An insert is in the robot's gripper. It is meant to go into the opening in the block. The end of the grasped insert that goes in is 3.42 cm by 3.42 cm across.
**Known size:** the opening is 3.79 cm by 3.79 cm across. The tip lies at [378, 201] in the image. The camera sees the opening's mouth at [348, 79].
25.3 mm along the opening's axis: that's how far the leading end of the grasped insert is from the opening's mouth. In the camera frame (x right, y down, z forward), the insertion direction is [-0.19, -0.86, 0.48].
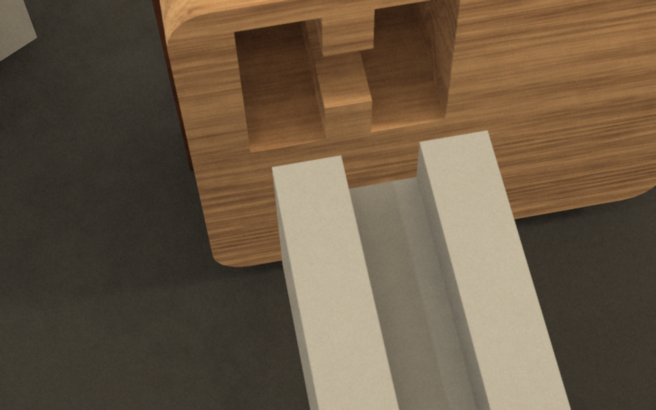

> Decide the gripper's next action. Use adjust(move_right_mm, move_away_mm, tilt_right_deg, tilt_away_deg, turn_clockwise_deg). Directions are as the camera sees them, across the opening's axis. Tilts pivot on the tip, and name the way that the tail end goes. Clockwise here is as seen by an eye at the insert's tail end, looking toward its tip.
adjust(-0.1, -0.1, 0, 0, 0)
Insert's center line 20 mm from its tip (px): [404, 309]
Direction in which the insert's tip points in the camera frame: [-0.19, -0.86, 0.48]
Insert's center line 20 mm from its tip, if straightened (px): [404, 309]
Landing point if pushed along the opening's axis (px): [349, 79]
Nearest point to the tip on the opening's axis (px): [377, 201]
